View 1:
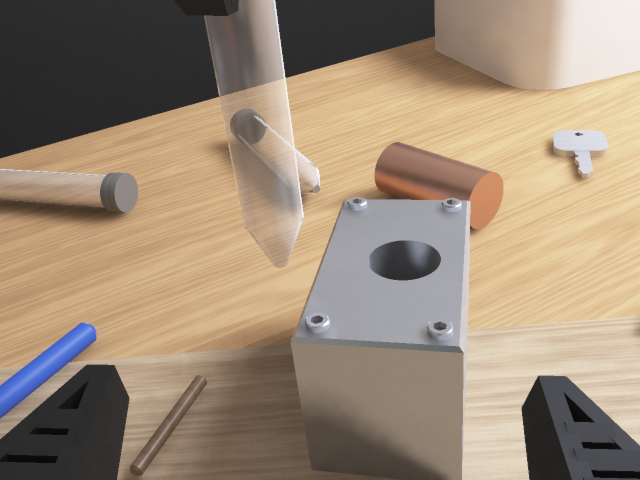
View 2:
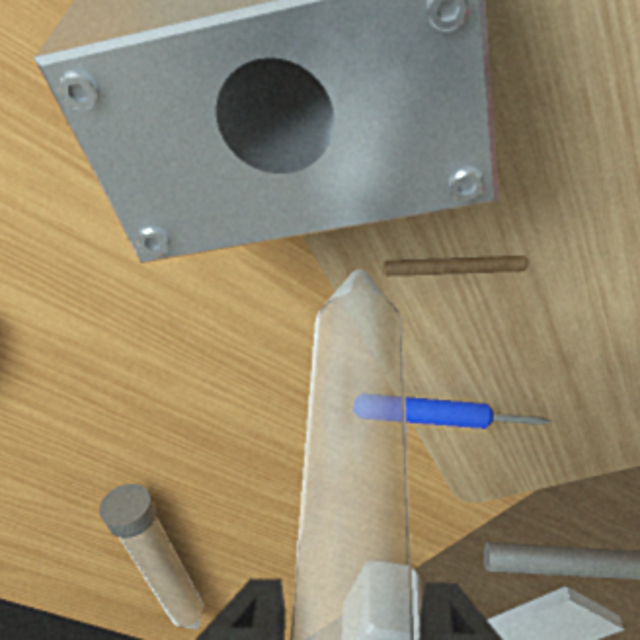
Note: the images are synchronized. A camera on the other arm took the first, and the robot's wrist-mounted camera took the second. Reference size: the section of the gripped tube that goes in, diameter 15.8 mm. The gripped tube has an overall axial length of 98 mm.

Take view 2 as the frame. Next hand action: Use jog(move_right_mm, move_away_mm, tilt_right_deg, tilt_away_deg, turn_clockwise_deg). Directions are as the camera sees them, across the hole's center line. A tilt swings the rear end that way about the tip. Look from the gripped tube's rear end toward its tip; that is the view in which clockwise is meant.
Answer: jog(-17.4, -28.4, 0, 0, 0)
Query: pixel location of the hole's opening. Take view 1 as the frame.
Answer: [404, 259]
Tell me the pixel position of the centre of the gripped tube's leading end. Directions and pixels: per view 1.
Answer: [280, 263]
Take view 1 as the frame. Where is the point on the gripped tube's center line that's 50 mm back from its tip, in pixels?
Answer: [251, 84]
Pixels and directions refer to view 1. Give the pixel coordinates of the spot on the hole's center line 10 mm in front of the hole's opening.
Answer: [402, 227]
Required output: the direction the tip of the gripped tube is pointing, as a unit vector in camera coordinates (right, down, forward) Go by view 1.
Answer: [0.10, 0.85, 0.52]
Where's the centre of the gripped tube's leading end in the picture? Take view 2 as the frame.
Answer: [360, 278]
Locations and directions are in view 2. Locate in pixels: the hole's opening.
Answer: [275, 119]
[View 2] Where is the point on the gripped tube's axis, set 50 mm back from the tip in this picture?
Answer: [355, 487]
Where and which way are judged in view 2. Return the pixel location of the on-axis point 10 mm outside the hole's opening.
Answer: [269, 150]
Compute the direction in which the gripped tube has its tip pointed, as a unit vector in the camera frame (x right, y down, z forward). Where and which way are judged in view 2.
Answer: [0.03, -0.76, 0.65]
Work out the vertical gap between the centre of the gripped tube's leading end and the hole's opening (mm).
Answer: 2.4 mm
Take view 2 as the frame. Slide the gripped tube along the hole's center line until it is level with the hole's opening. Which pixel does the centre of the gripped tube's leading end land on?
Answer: [360, 270]
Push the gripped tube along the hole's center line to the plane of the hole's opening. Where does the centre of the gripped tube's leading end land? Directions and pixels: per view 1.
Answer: [281, 271]
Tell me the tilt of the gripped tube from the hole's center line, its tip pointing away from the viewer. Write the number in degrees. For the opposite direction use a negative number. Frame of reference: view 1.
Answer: 0
